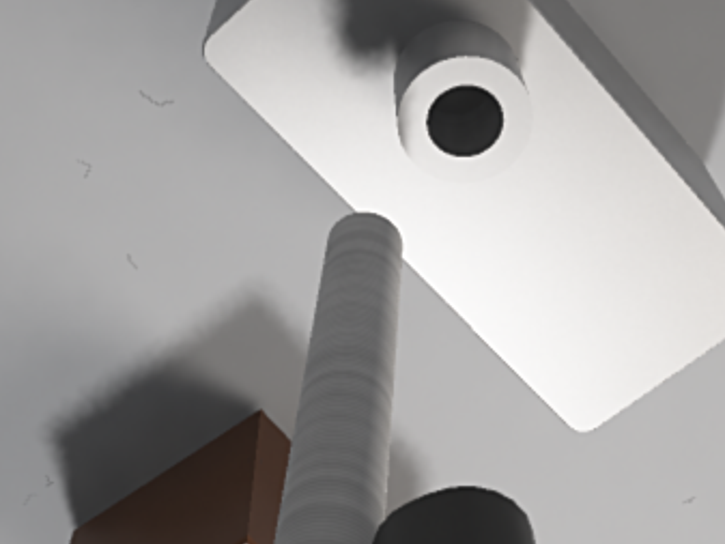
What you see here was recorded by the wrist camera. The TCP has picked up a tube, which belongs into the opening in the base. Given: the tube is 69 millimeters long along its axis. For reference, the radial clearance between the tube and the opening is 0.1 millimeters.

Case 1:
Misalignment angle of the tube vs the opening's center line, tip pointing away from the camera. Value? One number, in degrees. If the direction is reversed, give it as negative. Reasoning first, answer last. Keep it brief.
If it were straight, the tube would be seen about 27° from end-on
It's seen about 28° from end-on
Its tail end leans 28 - 27 = 1° further from the camera, so its tip points nearer to the camera
So: -1

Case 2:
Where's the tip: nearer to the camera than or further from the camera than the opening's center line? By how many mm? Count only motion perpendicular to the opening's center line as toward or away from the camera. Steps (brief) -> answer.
Tip at [365, 245], opening at [465, 121]
Gap along the axis ≈ 8.1 mm
Pushed straight in, it lands at [364, 215]
Its miss has a component of 82.0 px further from the camera
Scale that way ≈ 7.67 px/mm
Offset = 82.0 / 7.67 = 10.7 mm
So: further, 10.7 mm
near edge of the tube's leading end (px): [360, 211]
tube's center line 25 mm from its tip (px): [350, 362]
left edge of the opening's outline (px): [426, 126]
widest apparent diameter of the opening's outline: 78 px
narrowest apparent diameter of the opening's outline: 72 px
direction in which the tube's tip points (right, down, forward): [0.07, -0.49, 0.87]
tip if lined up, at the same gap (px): [470, 148]
